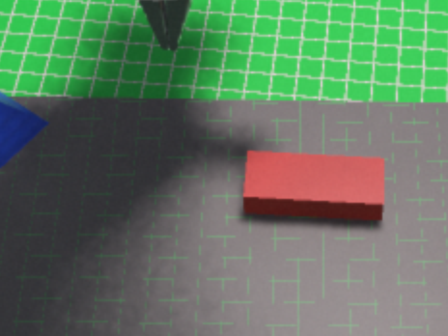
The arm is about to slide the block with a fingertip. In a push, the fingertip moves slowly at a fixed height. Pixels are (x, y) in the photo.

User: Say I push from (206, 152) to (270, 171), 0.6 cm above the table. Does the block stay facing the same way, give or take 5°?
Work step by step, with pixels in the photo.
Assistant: In the photo, it goes mostly right.
The center of mass is at (314, 185).
The push's line passes through the center of mass.
Pushing right, through the center of mass, slides it with almost no turn.
Answer: Yes.
